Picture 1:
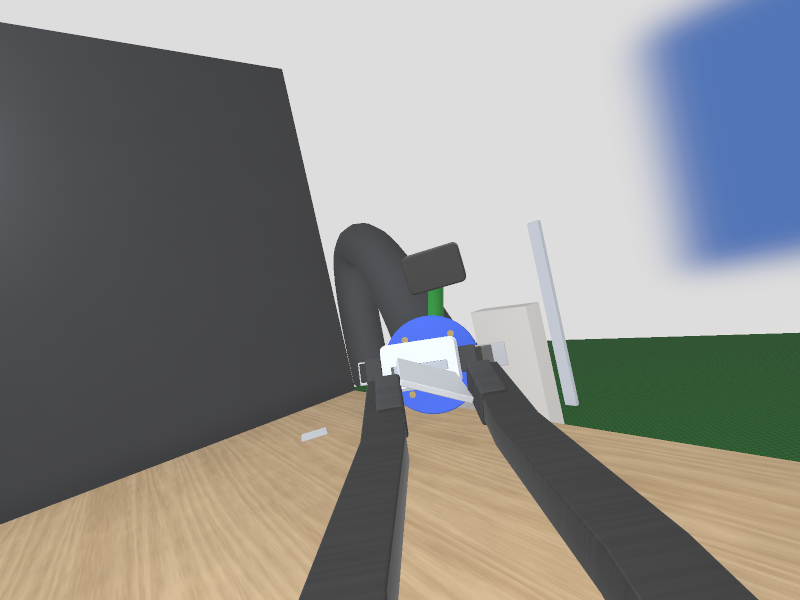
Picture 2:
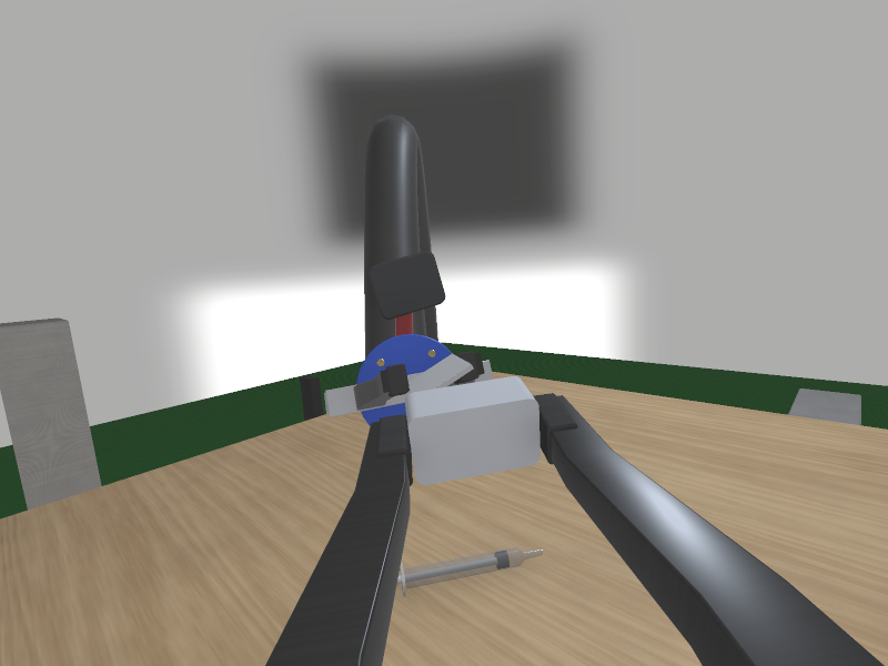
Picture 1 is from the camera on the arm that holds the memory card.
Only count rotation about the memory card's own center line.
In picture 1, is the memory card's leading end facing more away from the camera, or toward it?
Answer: Away
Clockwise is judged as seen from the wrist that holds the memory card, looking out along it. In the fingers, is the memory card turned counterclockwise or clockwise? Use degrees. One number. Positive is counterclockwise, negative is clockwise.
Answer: -23
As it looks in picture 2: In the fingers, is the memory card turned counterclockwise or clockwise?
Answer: Counterclockwise
